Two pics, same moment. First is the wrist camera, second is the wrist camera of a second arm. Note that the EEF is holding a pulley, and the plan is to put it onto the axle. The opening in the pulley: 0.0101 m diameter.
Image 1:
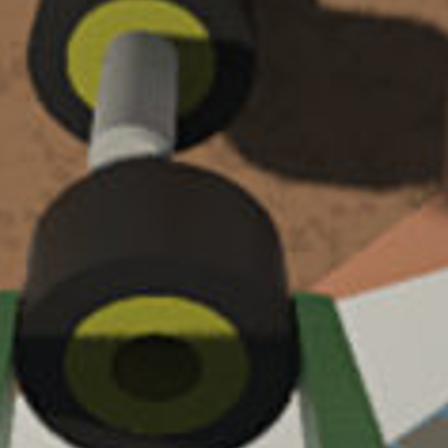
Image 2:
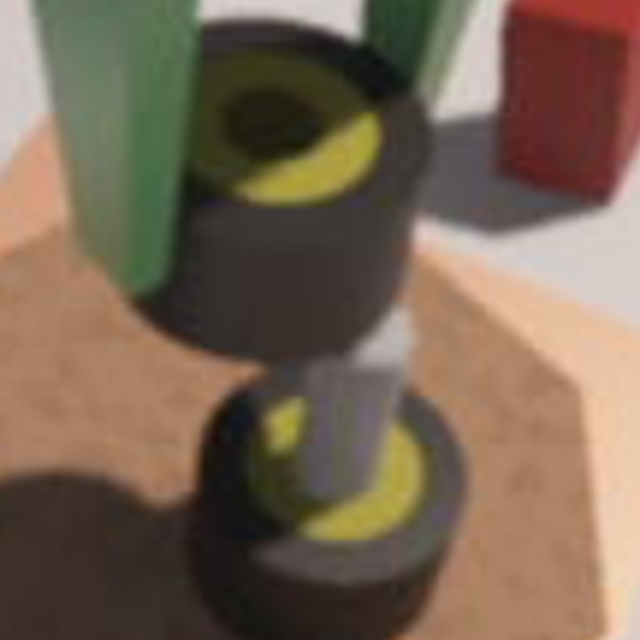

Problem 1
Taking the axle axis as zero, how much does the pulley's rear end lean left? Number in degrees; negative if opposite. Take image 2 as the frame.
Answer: 2
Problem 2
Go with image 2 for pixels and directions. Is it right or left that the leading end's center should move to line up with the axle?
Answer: right
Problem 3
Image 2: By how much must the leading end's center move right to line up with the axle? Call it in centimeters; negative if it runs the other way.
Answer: 1.22
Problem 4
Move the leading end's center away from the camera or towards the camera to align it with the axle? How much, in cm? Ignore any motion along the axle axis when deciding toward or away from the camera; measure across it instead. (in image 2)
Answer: 0.61 cm towards
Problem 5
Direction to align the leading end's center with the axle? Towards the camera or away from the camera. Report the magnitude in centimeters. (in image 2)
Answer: 0.61 cm towards
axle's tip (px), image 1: (129, 165)
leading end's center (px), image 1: (155, 261)
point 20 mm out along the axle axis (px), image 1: (118, 276)
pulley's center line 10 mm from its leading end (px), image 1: (156, 317)
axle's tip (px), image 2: (367, 324)
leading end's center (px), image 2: (258, 252)
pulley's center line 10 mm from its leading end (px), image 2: (265, 184)
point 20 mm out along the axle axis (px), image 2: (401, 183)
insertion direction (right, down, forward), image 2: [-0.21, 0.62, 0.76]
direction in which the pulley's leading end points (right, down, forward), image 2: [-0.18, 0.60, 0.78]
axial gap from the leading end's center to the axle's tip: 0.08 cm
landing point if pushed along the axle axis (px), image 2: (258, 257)
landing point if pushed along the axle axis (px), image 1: (156, 257)
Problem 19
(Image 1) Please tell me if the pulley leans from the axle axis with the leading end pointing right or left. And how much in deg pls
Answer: 3 degrees left
